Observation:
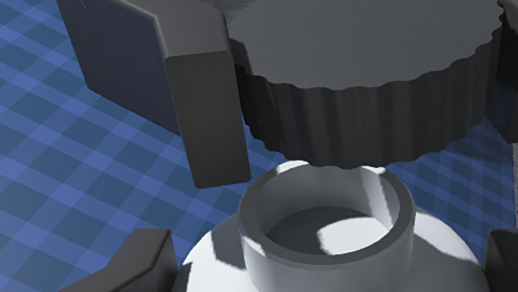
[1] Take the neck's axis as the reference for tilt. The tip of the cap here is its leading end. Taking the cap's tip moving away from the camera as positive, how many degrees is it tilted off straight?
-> 3°
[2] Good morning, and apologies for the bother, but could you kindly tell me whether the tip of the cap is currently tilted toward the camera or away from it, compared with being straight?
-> Away
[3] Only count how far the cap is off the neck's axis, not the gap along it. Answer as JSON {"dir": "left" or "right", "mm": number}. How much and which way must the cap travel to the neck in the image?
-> {"dir": "left", "mm": 8}
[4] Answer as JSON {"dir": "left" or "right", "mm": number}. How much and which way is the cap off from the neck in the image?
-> {"dir": "right", "mm": 8}
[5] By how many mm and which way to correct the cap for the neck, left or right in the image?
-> 8 mm left
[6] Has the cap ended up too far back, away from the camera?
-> Yes
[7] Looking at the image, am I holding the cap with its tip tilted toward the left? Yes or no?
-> No
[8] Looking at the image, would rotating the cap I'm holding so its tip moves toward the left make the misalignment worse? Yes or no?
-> No
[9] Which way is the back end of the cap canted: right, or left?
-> It's canted left.
